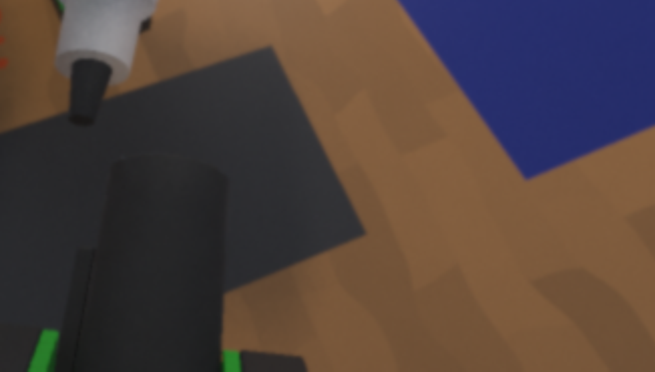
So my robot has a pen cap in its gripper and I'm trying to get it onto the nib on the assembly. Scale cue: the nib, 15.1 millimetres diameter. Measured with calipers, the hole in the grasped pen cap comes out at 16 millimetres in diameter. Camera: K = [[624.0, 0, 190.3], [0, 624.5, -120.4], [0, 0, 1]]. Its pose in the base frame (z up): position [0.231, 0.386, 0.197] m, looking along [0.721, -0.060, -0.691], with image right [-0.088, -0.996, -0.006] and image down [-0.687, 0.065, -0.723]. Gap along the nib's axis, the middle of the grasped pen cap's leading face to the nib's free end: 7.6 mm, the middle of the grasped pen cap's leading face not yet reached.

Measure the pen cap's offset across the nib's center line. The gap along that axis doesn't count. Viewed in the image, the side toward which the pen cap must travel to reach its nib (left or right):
Left
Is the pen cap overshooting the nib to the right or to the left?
right
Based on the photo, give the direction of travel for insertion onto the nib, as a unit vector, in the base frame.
[0.98, -0.17, 0.04]
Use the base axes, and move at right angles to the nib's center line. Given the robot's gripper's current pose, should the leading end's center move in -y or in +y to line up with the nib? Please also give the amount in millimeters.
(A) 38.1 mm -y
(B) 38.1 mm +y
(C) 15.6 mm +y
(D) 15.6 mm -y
C
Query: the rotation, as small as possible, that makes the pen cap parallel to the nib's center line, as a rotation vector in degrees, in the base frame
[0, 0, 1]
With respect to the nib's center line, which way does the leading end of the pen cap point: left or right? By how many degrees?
0.7° right
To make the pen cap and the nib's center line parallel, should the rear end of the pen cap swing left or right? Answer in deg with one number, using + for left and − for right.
-0.7
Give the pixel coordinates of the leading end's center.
(169, 176)
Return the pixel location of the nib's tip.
(81, 120)
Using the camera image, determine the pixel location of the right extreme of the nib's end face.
(94, 122)
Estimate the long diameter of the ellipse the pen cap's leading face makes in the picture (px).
121
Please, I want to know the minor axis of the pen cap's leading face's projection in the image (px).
42
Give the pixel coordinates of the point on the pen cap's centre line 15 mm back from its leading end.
(157, 285)
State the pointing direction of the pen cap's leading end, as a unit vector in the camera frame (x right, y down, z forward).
[0.10, -0.72, 0.69]
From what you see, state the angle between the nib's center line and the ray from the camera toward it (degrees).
68.3
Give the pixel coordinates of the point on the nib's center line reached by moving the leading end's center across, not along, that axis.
(71, 167)
